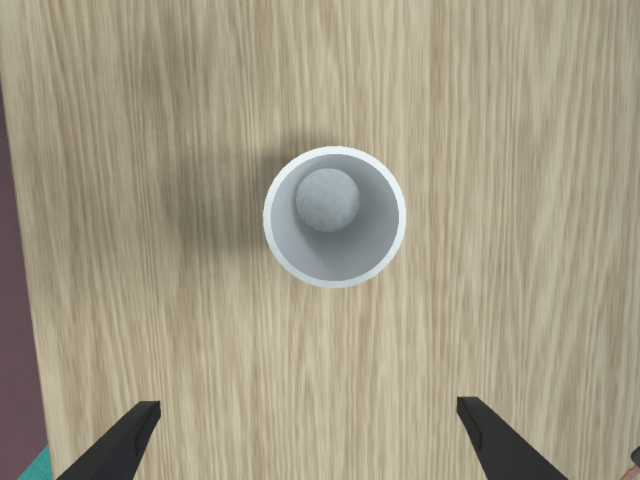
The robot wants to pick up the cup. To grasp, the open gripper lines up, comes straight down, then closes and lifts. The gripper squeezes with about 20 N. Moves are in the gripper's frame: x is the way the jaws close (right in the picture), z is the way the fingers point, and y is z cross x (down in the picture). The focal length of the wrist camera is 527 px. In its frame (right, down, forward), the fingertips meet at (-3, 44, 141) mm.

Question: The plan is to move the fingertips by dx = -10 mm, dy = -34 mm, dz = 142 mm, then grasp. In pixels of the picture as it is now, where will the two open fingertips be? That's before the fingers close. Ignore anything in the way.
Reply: (213, 213) and (365, 212)

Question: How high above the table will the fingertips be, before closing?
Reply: 71 mm

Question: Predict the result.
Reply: It's held firmly, and lifts cleanly.

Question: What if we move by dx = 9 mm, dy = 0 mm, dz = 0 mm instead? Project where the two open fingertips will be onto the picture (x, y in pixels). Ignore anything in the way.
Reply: (195, 407) and (490, 403)

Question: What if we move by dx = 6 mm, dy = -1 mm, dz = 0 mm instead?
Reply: (184, 404) and (479, 400)

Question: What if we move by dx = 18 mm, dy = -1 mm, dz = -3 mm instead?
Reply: (228, 410) and (530, 406)

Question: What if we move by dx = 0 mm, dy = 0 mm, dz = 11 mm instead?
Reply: (171, 388) and (445, 385)

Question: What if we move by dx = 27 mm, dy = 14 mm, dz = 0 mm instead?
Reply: (262, 454) and (551, 450)

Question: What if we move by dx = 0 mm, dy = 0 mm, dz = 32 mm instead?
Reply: (188, 359) and (429, 356)

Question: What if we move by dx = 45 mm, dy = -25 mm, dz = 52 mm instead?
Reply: (325, 268) and (544, 267)

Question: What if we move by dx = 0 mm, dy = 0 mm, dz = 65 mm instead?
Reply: (207, 325) and (410, 323)
